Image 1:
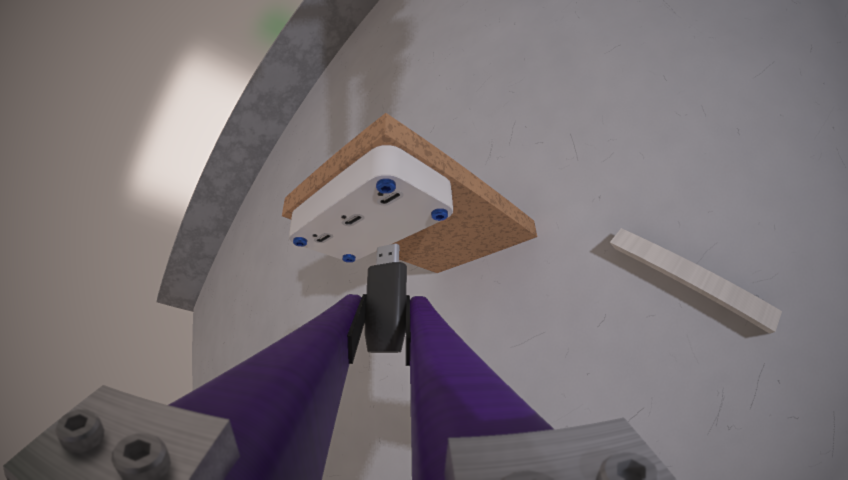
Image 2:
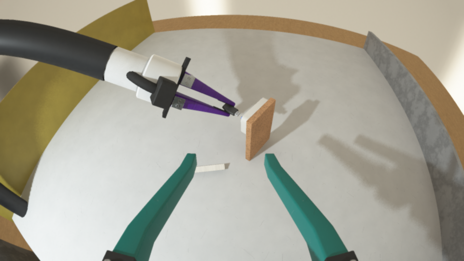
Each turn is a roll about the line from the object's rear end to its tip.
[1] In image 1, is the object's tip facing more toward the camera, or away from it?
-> Away

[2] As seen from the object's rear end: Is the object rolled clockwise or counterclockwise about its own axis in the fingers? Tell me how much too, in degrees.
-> Counterclockwise, 29 deg

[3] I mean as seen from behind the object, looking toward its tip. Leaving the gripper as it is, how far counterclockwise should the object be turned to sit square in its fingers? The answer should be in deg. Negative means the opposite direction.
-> -29

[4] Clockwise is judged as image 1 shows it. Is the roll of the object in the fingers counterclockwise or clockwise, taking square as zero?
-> Counterclockwise

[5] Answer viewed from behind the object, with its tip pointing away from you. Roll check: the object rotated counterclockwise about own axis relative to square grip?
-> Yes
